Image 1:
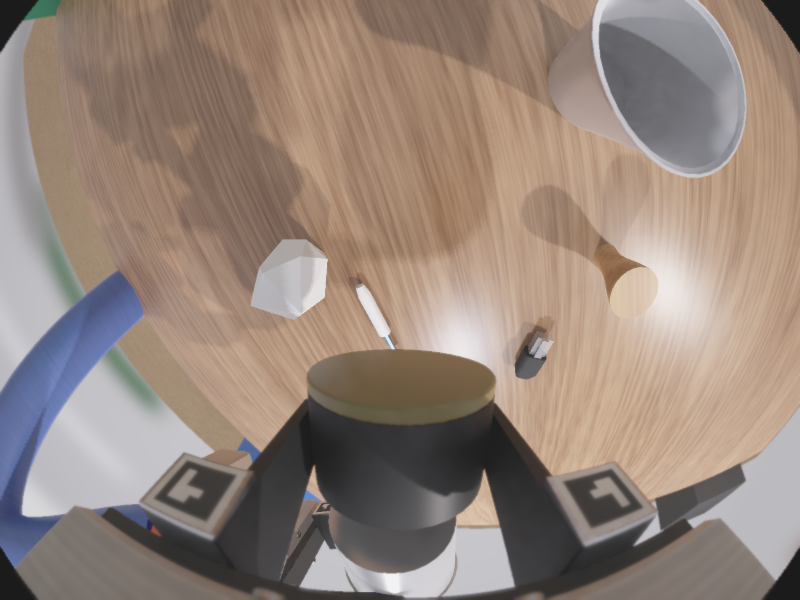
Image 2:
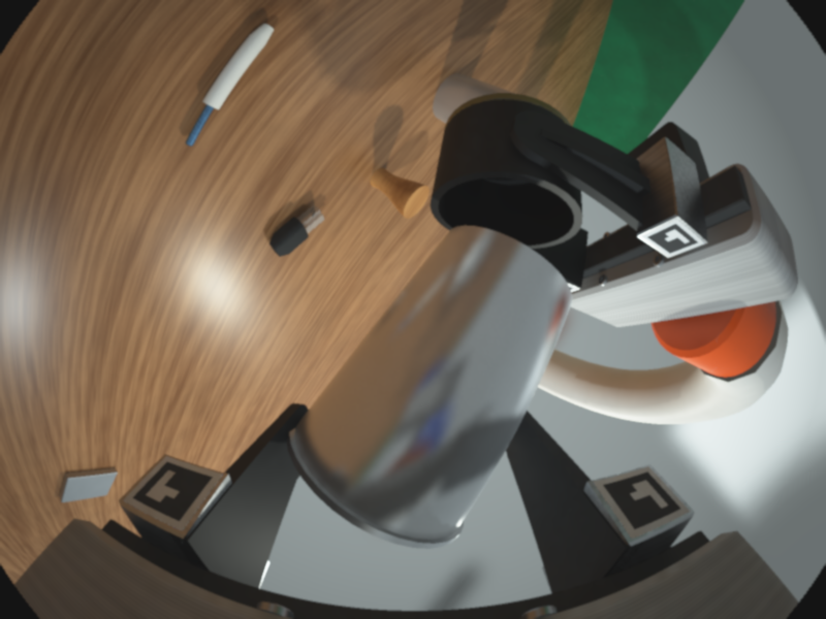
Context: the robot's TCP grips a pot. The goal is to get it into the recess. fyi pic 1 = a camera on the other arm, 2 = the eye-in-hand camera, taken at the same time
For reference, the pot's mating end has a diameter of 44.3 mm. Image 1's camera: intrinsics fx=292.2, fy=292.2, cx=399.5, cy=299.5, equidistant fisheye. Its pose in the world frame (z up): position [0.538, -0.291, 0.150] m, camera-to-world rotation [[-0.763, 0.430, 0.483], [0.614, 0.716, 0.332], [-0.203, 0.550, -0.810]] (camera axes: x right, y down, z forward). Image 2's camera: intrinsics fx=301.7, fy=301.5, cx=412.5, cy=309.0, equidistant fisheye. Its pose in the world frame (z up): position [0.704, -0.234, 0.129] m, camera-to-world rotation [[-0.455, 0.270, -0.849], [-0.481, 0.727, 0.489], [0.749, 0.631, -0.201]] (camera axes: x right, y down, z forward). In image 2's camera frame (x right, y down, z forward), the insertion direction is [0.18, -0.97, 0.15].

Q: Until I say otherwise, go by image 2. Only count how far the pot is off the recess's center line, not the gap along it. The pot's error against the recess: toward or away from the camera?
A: Toward
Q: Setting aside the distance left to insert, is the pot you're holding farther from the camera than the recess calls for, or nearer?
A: Nearer
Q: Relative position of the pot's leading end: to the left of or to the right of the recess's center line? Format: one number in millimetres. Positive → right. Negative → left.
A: 2
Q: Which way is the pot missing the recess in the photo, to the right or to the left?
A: It's missing it to the right.
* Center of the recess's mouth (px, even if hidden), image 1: (399, 471)
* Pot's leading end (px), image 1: (391, 516)
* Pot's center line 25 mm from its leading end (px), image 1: (395, 537)
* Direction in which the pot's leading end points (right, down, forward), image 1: [-0.04, -0.91, -0.42]
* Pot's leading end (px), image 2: (507, 272)
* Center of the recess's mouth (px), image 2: (505, 218)
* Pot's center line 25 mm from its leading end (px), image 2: (467, 341)
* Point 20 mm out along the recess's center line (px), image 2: (500, 273)
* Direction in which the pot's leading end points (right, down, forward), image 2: [0.54, -0.84, 0.11]
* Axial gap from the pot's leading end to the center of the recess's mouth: 20 mm
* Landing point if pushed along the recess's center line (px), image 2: (512, 217)
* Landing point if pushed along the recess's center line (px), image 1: (392, 474)
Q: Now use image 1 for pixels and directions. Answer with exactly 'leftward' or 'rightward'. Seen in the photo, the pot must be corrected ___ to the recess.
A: rightward
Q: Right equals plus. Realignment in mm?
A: 2 mm
